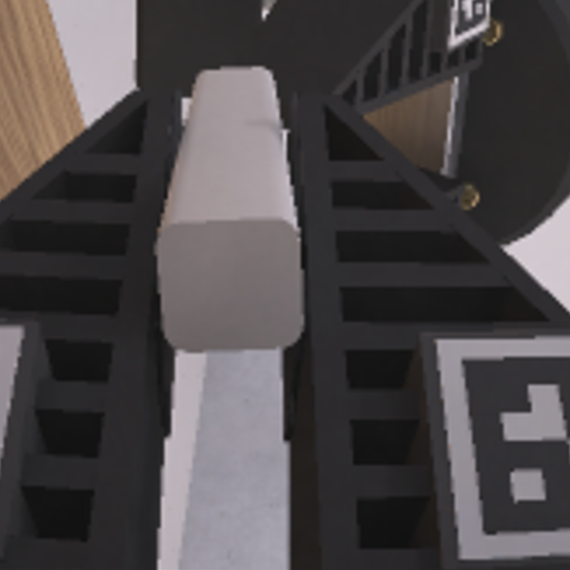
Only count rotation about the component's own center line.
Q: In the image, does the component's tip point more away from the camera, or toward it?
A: away
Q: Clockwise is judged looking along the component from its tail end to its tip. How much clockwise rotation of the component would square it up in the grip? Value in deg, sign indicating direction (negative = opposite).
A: 5
